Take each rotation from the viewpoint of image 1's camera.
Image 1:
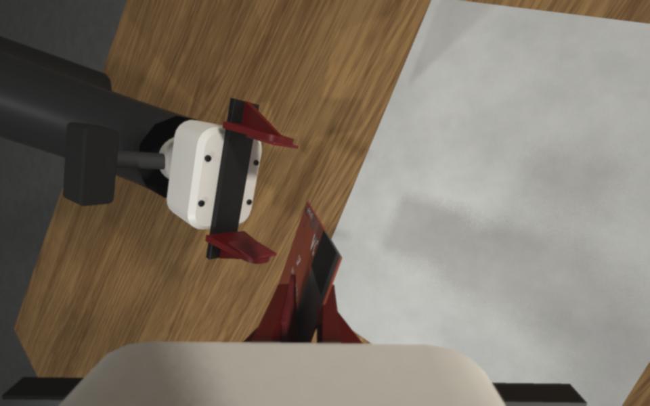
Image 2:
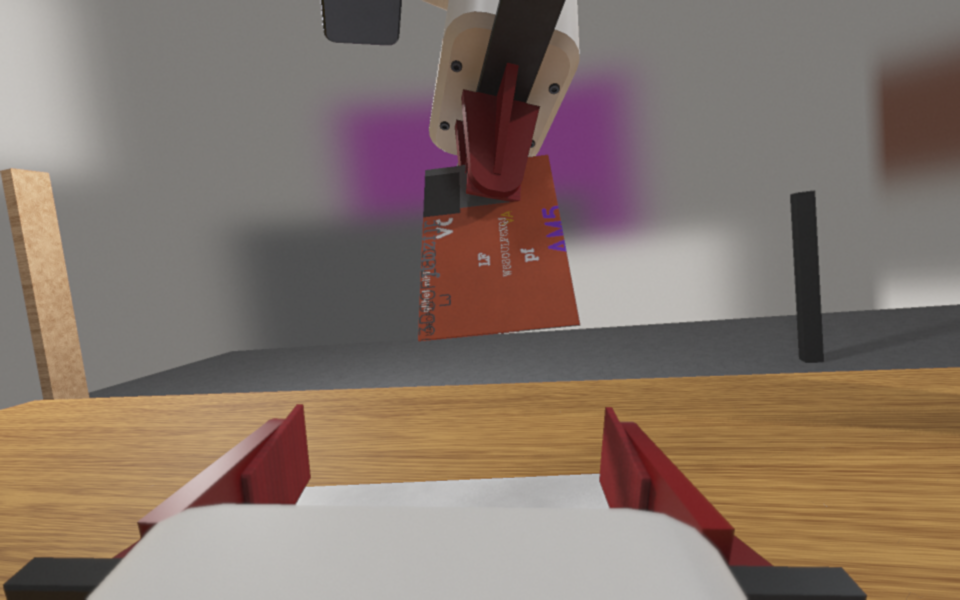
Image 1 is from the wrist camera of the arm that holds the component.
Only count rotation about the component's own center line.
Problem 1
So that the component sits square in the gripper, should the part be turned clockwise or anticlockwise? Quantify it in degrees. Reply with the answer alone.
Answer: 19° anticlockwise
